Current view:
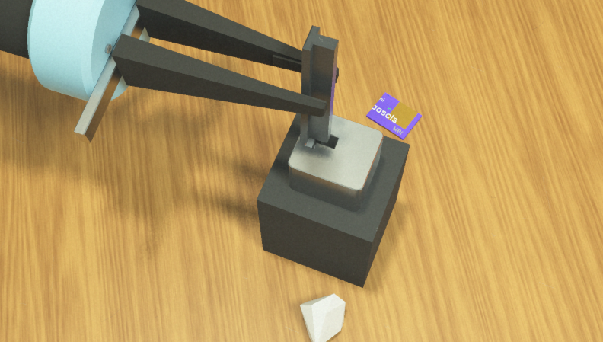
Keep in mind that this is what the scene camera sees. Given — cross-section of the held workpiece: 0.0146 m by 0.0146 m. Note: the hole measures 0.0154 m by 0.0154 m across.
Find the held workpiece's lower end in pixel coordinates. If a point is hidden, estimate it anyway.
(316, 135)
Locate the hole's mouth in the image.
(323, 138)
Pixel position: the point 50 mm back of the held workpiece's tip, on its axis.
(319, 84)
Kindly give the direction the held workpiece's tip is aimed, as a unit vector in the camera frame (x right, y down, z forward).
[-0.02, 0.49, 0.87]
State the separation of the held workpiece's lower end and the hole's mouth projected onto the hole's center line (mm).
0.5 mm
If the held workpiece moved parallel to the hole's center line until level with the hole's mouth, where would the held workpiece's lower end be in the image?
(316, 135)
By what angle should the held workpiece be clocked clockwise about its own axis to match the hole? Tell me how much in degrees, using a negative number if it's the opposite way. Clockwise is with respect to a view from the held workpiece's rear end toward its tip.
+2.9
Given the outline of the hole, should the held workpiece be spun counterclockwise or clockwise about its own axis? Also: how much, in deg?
Clockwise, 2.9°
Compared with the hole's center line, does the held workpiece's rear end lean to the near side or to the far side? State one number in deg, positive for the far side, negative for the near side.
+3.3
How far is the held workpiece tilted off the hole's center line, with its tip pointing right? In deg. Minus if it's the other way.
-0.8
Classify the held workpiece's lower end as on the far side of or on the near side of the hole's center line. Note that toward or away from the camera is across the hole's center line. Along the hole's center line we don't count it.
Far side
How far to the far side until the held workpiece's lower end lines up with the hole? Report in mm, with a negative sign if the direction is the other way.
-1.4
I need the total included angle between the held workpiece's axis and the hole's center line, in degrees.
3.4°
